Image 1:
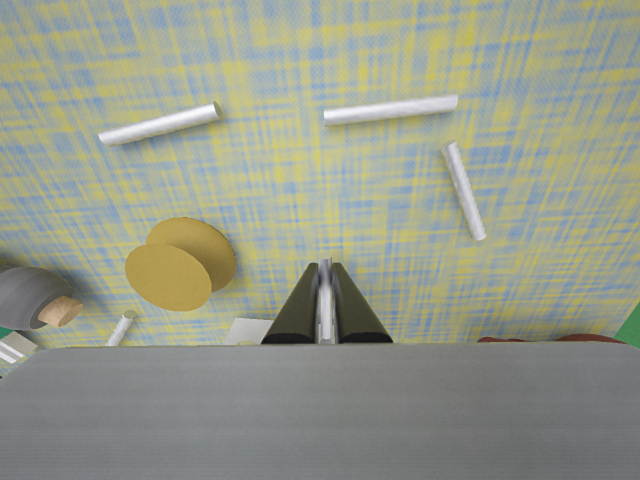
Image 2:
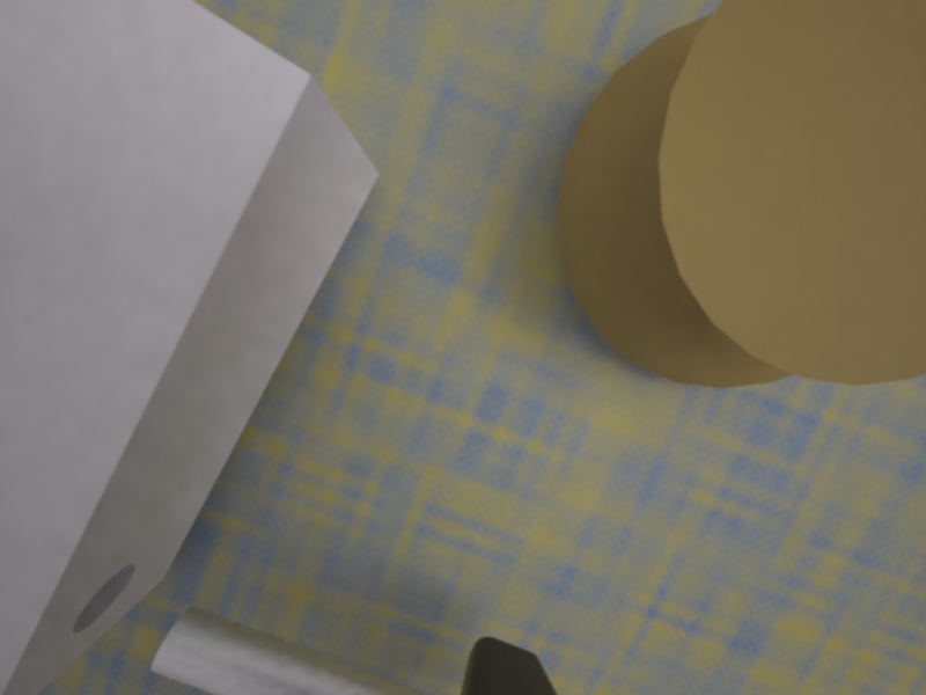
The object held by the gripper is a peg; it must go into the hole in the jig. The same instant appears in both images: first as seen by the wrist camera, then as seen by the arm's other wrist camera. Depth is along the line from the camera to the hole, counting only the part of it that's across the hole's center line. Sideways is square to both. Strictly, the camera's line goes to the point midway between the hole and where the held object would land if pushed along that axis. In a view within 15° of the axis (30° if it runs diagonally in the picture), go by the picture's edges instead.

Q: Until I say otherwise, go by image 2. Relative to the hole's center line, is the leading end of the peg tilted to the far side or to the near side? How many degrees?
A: 5° to the far side
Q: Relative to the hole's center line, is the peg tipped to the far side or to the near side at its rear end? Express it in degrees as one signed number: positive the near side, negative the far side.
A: 5
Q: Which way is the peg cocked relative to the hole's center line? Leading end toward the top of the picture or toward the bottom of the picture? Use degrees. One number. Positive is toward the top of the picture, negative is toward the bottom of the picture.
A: -5
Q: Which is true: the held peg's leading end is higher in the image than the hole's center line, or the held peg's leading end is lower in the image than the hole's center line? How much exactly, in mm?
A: 0.4 mm lower
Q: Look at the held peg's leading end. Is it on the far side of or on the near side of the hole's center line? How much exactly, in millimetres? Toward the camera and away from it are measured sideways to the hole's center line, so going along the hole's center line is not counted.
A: 1.1 mm to the near side
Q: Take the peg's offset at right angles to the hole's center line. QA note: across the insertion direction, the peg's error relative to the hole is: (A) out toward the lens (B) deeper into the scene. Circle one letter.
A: A
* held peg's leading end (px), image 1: (326, 334)
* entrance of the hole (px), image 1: (325, 343)
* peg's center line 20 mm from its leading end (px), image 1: (325, 303)
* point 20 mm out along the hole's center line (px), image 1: (330, 315)
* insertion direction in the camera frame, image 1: [-0.09, 0.89, 0.44]
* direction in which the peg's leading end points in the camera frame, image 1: [0.03, 0.90, 0.43]
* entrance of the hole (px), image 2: (106, 597)
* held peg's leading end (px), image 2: (174, 637)
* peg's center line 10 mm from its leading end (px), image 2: (270, 672)
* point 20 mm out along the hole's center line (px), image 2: (285, 685)
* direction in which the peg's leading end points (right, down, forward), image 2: [-0.91, -0.40, -0.07]
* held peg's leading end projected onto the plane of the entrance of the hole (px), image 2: (99, 600)
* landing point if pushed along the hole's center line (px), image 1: (324, 345)
